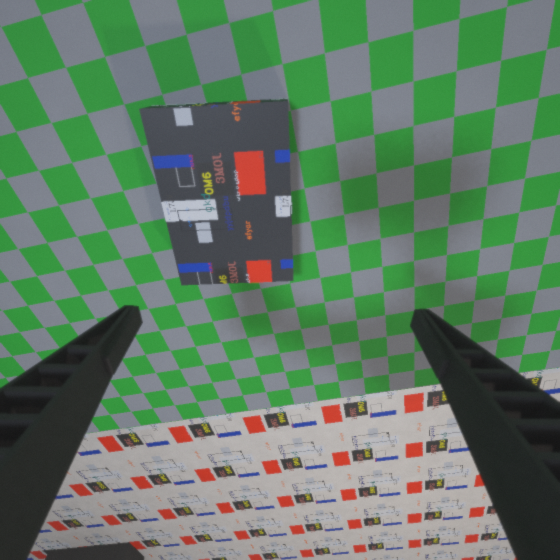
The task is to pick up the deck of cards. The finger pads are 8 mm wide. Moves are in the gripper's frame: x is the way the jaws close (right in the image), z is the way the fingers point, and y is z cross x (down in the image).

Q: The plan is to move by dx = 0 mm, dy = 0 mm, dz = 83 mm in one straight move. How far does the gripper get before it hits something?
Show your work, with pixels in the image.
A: Path of the gripper's tip: [276, 315] to [278, 226]
Height above the table: 90 mm to 7 mm
After 71 mm, a finger hits the deck of cards at [185, 239].
Answer: About 71 mm

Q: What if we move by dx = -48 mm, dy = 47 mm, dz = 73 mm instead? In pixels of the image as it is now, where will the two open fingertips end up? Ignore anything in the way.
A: [120, 300] and [278, 302]

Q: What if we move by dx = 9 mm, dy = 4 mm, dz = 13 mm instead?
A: [177, 302] and [420, 305]

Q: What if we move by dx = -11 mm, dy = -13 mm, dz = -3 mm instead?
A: [97, 288] and [389, 291]

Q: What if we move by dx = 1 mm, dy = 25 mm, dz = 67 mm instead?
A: [193, 277] and [364, 279]

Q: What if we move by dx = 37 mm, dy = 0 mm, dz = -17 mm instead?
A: [239, 347] and [544, 350]

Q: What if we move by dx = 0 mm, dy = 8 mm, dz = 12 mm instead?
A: [155, 310] and [397, 313]
